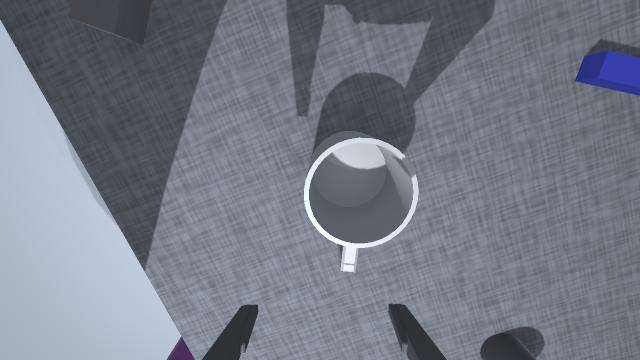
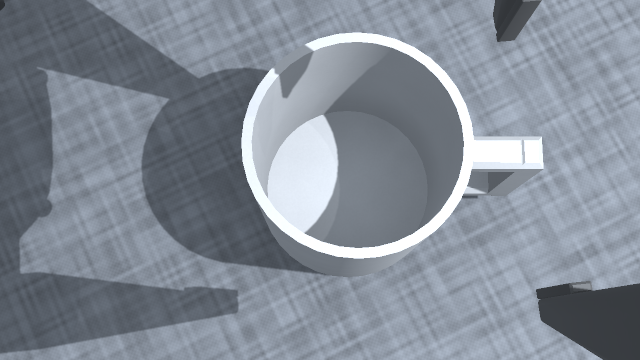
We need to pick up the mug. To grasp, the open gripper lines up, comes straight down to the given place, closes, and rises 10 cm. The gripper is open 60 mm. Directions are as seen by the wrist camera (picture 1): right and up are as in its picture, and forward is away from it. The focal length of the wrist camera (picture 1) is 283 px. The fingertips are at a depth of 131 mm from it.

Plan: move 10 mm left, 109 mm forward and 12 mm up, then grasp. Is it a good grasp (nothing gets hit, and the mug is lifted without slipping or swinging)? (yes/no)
no

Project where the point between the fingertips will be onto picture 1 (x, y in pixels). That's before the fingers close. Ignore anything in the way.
(309, 235)

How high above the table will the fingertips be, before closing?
53 mm
